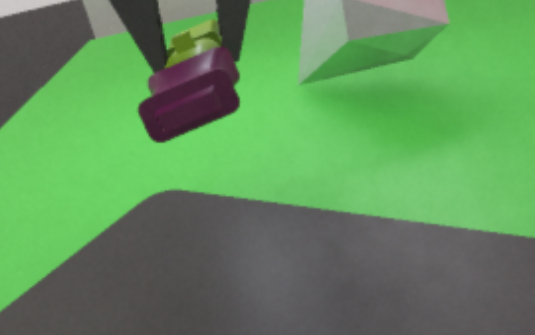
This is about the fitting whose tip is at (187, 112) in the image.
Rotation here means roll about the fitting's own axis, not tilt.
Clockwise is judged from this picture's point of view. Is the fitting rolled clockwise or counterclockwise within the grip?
Counterclockwise
